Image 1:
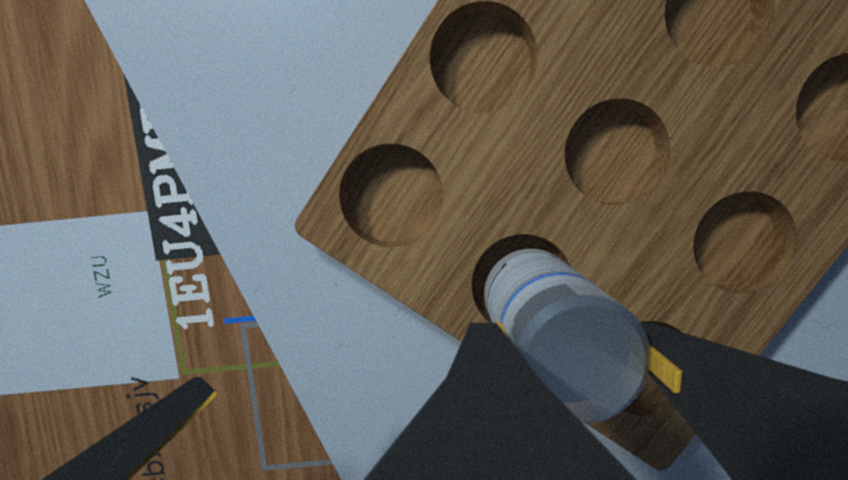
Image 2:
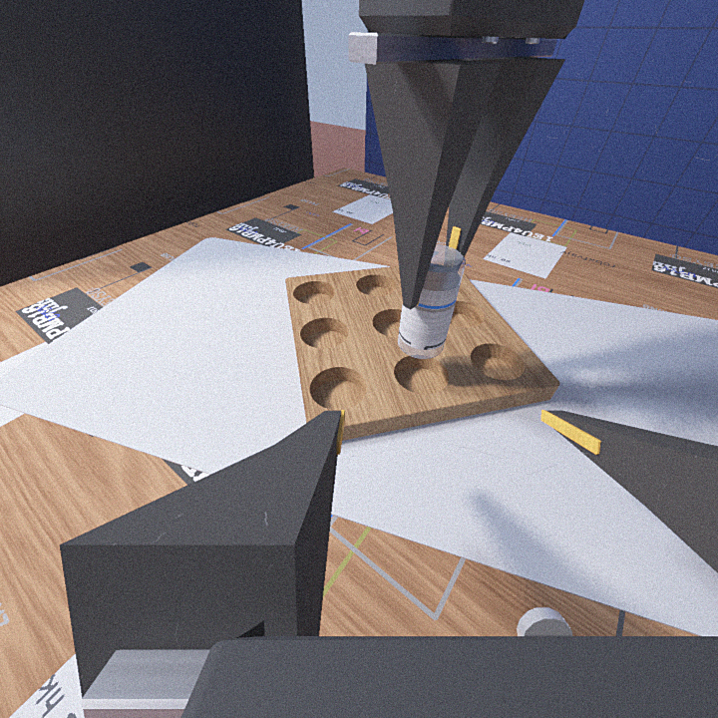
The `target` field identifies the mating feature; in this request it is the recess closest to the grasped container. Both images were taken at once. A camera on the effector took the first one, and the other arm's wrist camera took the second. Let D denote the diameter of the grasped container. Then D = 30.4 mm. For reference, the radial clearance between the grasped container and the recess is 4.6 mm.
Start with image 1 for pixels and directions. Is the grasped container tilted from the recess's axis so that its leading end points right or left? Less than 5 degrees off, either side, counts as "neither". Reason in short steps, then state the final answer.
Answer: Leading end at (528, 292)
50 mm back along its center line: (567, 341)
If it were straight, that would be at (566, 340)
The difference has a component of 0.9 px right
At about 4.05 px/mm, that's 0.9 / 4.05 = 0.2 mm
Its back end leans asin(0.2 / 50) = 0° that way
Final answer: neither
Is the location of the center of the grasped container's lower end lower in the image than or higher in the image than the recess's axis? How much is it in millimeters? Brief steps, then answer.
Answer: Leading end at (528, 292), recess at (522, 284)
Gap along the axis ≈ 26.7 mm
Pushed straight in, it lands at (515, 275)
Its miss has a component of 9.1 px up in the image
Scale that way ≈ 2.52 px/mm
Offset = 9.1 / 2.52 = 3.6 mm
Final answer: higher, 3.6 mm
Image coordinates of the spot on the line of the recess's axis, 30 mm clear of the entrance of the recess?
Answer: (538, 304)
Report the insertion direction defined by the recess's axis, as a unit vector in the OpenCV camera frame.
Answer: [0.00, -0.14, 0.99]
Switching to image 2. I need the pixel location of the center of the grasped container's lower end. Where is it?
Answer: (420, 345)
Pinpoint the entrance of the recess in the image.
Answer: (421, 373)
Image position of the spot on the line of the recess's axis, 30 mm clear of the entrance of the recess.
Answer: (427, 342)
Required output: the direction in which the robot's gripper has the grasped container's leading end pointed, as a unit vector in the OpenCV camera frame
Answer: [-0.02, 0.72, 0.69]
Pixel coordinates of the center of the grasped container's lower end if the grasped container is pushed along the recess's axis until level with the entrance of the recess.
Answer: (415, 372)
